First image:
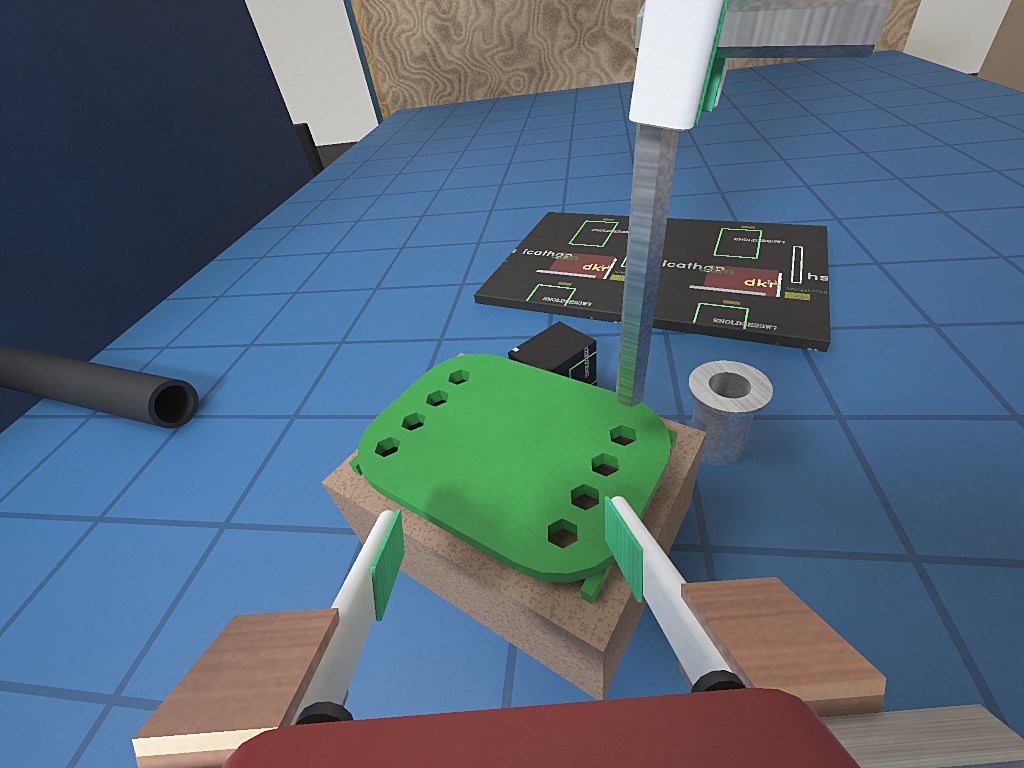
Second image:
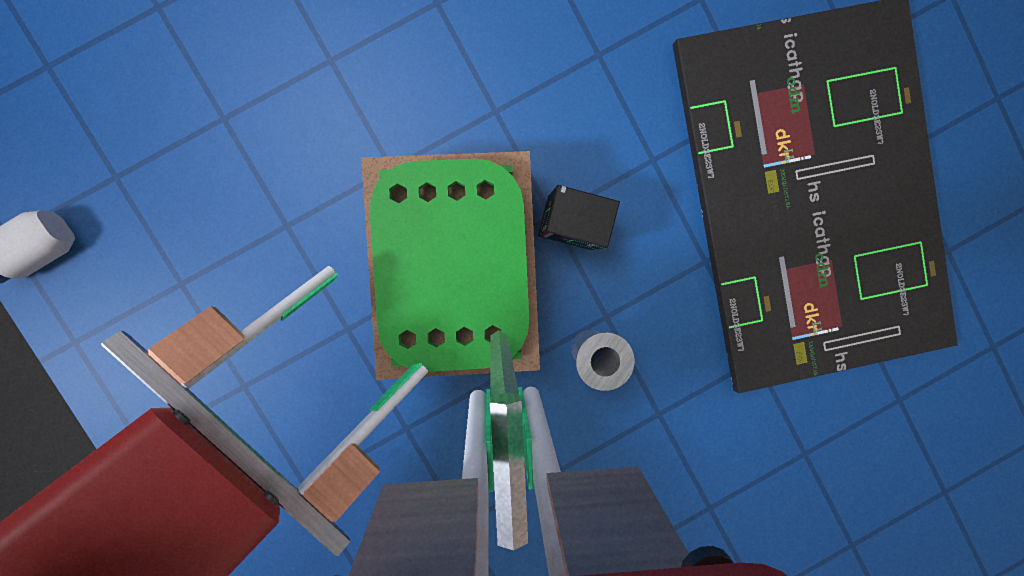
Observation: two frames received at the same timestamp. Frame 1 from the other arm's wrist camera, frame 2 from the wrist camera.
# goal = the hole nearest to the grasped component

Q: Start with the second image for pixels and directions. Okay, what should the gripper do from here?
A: Swing the grasped component's rear end 2 degrees toward the top of the picture, pivoting on its tip. Move the grasped component 2.3 mm to the left. Then slide it straight in.
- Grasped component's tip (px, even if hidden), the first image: [628, 398]
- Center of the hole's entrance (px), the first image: [623, 435]
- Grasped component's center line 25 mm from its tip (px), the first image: [637, 319]
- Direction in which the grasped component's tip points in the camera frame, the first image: [0.10, 0.72, 0.69]
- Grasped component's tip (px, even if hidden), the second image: [499, 339]
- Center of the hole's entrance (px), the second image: [493, 334]
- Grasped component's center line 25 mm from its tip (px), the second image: [500, 355]
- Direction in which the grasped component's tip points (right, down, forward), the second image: [-0.05, -0.09, 0.99]
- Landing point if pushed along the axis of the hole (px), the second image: [498, 334]
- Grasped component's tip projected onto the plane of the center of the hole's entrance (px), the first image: [626, 429]
